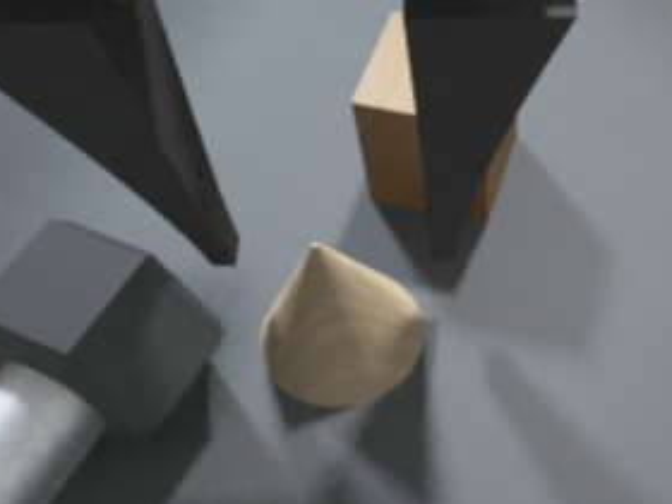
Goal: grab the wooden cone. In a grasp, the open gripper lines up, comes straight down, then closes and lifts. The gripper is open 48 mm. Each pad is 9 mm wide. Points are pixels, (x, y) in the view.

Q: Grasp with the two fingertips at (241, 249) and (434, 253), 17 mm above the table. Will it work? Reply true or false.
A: false
